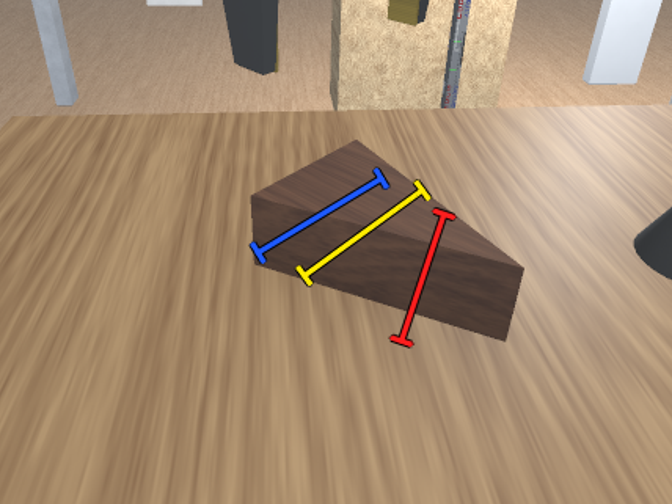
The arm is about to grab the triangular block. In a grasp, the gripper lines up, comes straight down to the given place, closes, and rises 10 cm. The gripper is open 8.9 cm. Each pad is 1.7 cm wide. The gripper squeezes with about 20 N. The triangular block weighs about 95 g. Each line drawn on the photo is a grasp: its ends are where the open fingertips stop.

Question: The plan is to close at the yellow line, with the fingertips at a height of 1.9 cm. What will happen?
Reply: It's held firmly, and lifts cleanly.
